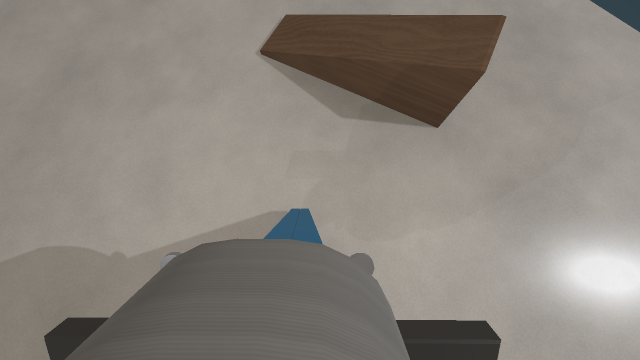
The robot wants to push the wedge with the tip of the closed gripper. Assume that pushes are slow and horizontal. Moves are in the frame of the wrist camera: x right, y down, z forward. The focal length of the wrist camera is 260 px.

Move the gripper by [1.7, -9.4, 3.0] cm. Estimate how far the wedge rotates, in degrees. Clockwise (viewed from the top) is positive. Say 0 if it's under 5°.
23

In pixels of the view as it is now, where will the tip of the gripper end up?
[332, 51]

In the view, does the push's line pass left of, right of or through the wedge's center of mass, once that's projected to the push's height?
Left of it
